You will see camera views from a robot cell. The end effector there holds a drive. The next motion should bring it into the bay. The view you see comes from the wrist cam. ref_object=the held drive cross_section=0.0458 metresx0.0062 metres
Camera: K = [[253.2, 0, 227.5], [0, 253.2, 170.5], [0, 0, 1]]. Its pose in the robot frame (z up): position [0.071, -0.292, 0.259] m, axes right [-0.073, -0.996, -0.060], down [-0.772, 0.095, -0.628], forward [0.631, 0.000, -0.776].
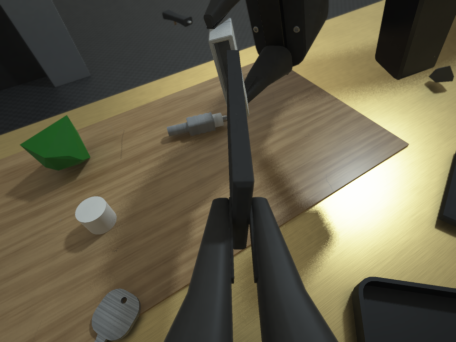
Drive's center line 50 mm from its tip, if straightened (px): (235, 149)
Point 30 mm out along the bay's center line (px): (233, 115)
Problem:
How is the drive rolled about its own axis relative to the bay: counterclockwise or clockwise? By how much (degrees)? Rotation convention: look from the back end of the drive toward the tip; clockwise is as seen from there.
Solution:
Clockwise, 13°
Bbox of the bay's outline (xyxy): [213, 40, 245, 117]
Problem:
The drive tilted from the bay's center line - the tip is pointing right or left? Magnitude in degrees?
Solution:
0°
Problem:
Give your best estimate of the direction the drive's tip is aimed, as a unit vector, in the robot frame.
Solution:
[1.00, -0.05, -0.03]
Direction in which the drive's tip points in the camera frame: [-0.02, -0.76, 0.65]
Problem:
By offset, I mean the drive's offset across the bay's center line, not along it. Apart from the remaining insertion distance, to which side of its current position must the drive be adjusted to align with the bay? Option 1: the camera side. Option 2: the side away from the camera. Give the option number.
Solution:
1
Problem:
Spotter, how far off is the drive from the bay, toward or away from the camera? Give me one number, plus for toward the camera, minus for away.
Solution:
-2 mm
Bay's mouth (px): (231, 83)
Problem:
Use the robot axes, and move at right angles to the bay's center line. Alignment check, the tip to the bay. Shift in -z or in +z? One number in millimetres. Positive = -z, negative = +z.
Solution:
-2
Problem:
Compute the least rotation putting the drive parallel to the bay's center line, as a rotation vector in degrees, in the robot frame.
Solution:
[0, 0, 0]
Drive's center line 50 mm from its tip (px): (236, 149)
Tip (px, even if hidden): (232, 89)
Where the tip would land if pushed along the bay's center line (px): (232, 87)
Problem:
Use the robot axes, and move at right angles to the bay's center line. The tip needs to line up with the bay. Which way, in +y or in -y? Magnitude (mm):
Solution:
0 mm
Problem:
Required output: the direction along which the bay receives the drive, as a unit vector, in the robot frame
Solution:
[1.00, -0.05, -0.03]
